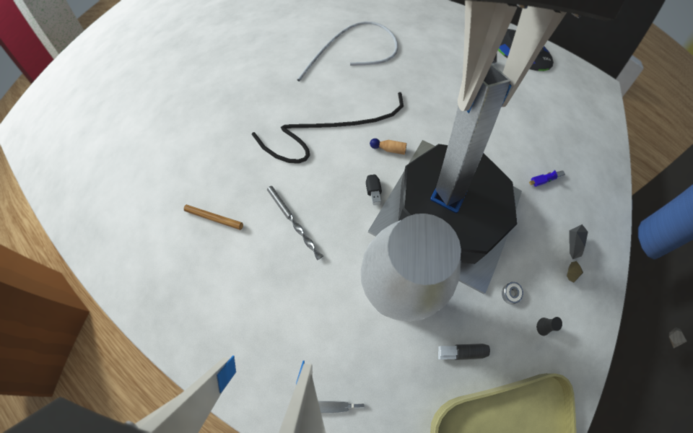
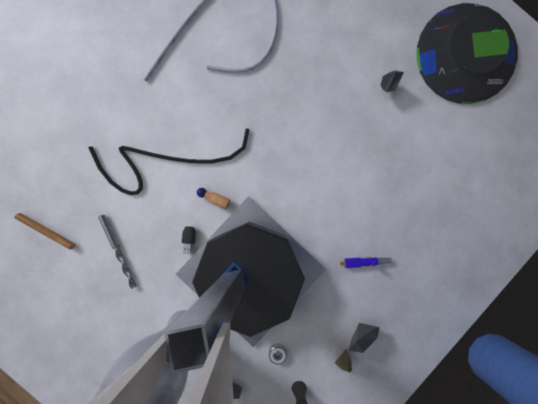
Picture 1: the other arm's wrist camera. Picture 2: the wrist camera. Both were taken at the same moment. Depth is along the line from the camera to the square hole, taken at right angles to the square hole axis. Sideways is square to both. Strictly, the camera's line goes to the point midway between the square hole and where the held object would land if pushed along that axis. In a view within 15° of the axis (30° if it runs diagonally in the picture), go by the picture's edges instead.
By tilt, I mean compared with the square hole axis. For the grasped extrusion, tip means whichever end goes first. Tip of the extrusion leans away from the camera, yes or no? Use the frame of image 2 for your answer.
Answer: Yes
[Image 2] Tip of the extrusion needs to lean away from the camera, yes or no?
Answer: No
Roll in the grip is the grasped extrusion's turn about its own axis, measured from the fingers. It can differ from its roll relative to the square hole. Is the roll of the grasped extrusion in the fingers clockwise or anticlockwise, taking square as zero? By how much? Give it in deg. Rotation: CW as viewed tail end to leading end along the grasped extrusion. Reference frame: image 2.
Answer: 12° anticlockwise
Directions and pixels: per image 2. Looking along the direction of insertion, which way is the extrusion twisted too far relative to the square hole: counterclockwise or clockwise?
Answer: clockwise
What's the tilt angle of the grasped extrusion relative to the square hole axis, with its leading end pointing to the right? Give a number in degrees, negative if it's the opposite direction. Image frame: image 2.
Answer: 3
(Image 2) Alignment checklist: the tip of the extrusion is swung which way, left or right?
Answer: right
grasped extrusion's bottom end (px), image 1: x=449, y=193
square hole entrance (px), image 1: x=449, y=193
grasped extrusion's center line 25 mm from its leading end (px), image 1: x=455, y=177
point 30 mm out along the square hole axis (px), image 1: x=458, y=176
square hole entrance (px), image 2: x=234, y=280
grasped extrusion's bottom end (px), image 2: x=234, y=280
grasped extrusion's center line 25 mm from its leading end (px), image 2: x=229, y=287
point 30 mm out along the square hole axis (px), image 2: x=230, y=291
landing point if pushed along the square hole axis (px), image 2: x=234, y=280
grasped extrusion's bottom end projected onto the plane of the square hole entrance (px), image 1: x=449, y=193
